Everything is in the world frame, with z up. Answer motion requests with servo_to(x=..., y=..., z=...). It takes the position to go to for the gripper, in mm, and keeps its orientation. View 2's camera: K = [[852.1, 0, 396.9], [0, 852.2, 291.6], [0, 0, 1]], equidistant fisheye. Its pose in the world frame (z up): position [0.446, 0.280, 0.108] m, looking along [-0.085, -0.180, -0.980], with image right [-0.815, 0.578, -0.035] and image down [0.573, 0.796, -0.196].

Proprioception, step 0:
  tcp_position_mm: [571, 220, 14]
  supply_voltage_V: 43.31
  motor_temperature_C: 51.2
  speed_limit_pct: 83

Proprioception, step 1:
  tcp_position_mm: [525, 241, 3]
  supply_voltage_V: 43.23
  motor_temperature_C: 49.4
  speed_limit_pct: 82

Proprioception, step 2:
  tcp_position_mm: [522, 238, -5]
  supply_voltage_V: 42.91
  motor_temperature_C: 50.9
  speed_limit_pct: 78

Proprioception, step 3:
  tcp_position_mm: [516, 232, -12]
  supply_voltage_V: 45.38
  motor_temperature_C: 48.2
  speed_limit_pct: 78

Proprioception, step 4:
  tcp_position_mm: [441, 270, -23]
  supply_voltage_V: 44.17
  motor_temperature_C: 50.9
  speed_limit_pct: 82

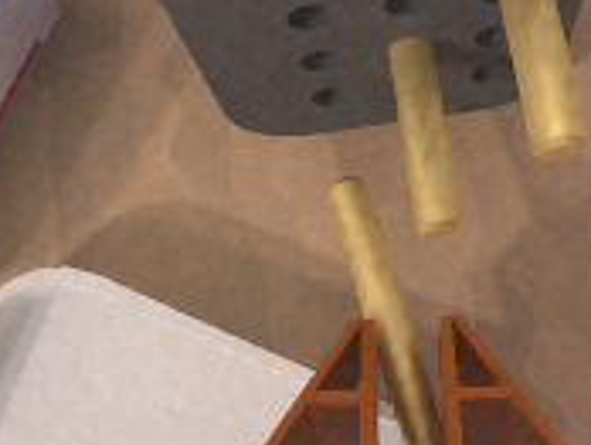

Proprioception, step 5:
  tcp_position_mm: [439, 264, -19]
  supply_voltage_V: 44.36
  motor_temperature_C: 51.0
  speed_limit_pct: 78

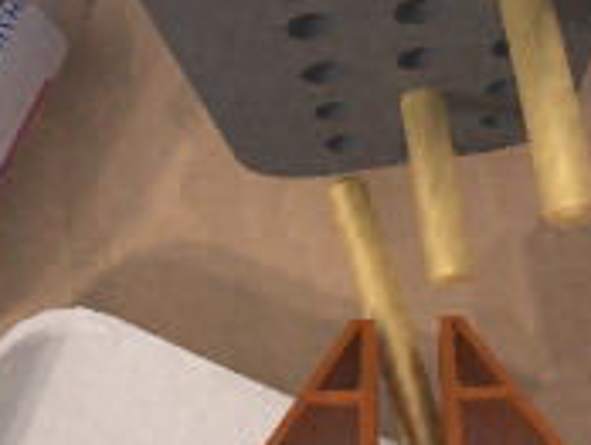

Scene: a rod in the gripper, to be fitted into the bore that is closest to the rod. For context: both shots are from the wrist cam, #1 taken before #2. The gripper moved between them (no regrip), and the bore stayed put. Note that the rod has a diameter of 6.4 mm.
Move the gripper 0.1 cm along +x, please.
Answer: servo_to(x=440, y=264, z=-19)

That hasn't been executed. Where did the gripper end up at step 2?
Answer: [522, 238, -5]
